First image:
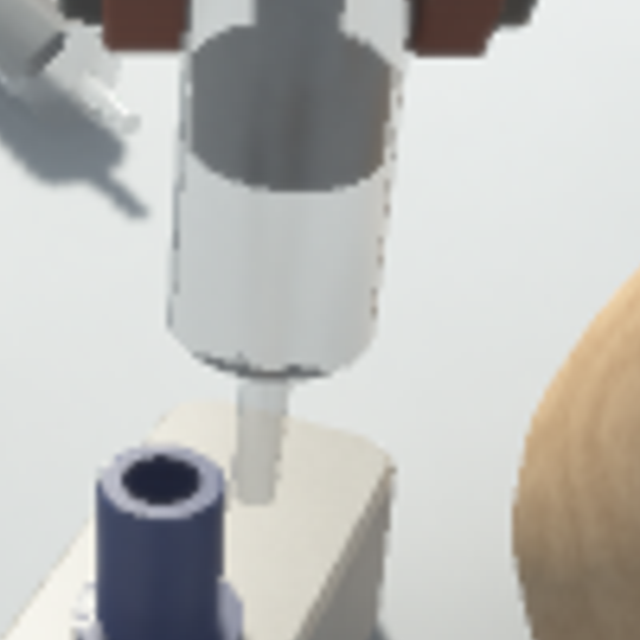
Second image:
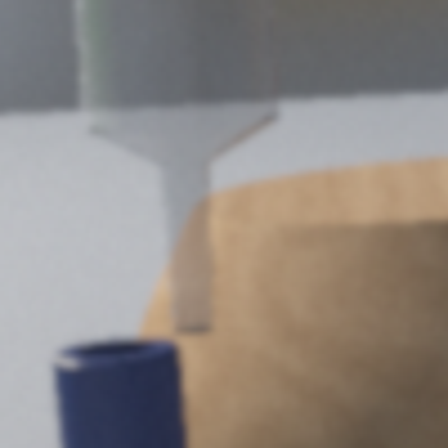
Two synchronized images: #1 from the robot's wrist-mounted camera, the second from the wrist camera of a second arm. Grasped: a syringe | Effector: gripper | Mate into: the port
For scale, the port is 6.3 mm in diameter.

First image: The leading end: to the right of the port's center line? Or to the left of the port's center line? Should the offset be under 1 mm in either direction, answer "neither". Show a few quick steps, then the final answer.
Leading end at x=254, y=493, port at x=161, y=480
Gap along the axis ≈ 0.2 mm
Pushed straight in, it lands at x=253, y=495
Its miss has a component of 92.6 px to the right
Scale that way ≈ 12.85 px/mm
Offset = 92.6 / 12.85 = 7.2 mm
Final answer: Right
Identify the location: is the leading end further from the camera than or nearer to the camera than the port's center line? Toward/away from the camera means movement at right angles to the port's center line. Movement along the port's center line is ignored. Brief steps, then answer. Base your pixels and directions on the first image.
The first image: leading end at x=254, y=493, port at x=161, y=480
The second image: leading end at x=193, y=330, port at x=116, y=348
Let g be the gap along the axis, d the offset away from the first image's camera, and s the offset to the right in the first image
s ≈ 7.2 mm
In the first image it looks -0.9 mm out along the axis: 0.78 g + 0.63 d - 0.02 s = -0.9
In the second image it looks 6.2 mm across the axis (right is positive): -0.69 d + 0.72 s = 6.2
Solving: g = 0.2 mm, d = -1.5 mm
Final answer: Nearer
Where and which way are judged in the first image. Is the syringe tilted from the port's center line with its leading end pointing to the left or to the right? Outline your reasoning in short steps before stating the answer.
Leading end at x=254, y=493
30 mm back along its center line: x=285, y=156
If it were straight, that would be at x=272, y=155
The difference has a component of 13.0 px to the right
At about 14.42 px/mm, that's 13.0 / 14.42 = 0.9 mm
Its back end leans asin(0.9 / 30) = 2° that way, so its leading end points to the left
Final answer: Left
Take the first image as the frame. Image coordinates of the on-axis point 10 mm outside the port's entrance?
x=164, y=377
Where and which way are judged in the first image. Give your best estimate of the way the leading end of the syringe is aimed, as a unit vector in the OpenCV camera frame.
[-0.04, 0.89, 0.46]
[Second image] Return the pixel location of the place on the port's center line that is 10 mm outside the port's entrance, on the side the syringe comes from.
x=105, y=221
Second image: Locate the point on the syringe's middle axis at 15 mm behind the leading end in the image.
x=182, y=141
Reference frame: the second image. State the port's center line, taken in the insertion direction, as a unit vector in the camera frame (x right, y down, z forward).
[0.09, 0.97, 0.23]
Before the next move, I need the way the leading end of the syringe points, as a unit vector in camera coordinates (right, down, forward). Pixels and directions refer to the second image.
[0.07, 0.97, 0.21]
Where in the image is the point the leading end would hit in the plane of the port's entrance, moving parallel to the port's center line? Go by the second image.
x=193, y=333
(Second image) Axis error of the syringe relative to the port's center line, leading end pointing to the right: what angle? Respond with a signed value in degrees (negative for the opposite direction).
-1
